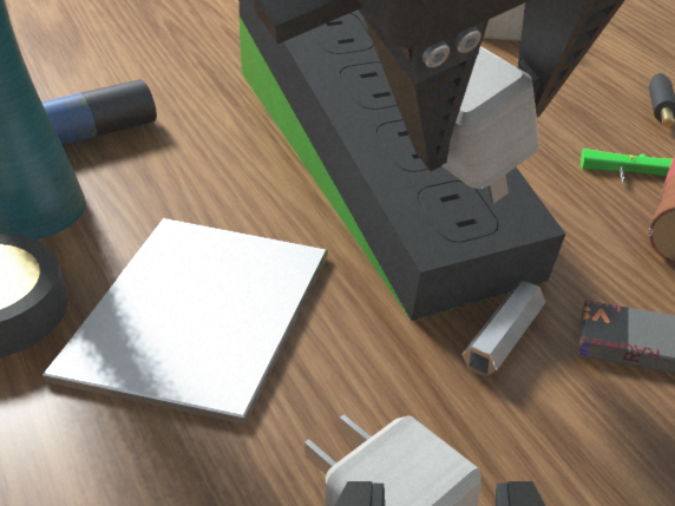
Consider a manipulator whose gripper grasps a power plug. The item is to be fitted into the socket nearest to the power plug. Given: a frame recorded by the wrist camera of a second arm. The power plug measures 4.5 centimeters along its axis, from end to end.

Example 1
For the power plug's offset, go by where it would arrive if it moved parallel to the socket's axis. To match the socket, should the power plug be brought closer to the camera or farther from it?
Farther

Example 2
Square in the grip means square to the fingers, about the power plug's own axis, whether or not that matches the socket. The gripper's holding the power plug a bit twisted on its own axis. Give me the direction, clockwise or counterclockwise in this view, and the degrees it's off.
Counterclockwise, 6°

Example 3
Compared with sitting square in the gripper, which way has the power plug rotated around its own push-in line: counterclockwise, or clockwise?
It has rotated counterclockwise, by 6 degrees.

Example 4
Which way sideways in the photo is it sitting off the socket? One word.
right

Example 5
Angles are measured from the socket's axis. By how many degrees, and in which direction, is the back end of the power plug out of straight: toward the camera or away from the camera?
5°, toward the camera

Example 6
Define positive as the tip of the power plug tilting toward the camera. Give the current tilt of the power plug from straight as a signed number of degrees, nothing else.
-5

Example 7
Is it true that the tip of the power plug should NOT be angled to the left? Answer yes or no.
no

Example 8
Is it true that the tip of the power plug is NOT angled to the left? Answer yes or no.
yes

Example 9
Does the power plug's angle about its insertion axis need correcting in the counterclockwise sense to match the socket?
No.

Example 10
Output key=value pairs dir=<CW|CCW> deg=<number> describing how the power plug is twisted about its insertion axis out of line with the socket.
dir=CCW deg=12

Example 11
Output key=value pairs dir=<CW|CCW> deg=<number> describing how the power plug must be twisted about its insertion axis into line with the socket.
dir=CW deg=12
